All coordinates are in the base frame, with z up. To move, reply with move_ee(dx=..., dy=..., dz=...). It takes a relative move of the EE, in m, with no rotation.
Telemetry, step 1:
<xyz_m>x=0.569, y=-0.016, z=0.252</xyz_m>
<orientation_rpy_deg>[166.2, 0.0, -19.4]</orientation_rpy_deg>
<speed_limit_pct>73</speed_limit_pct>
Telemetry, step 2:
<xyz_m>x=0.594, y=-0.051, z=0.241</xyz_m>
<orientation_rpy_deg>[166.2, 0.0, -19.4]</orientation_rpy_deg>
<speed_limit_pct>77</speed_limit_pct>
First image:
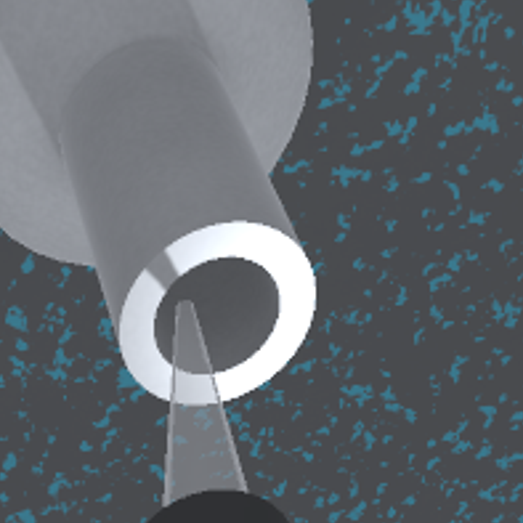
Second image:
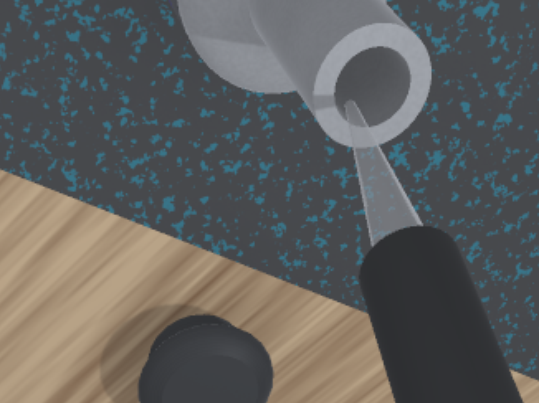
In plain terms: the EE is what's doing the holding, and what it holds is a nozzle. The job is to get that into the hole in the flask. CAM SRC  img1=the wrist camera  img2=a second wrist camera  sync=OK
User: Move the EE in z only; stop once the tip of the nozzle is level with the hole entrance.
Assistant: move_ee(dx=0.000, dy=0.000, dz=-0.002)
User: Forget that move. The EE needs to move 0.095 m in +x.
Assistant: move_ee(dx=0.095, dy=0.000, dz=0.000)
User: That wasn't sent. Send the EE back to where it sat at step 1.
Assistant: move_ee(dx=-0.025, dy=0.035, dz=0.011)
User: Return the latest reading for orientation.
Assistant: [166.2, 0.0, -19.4]
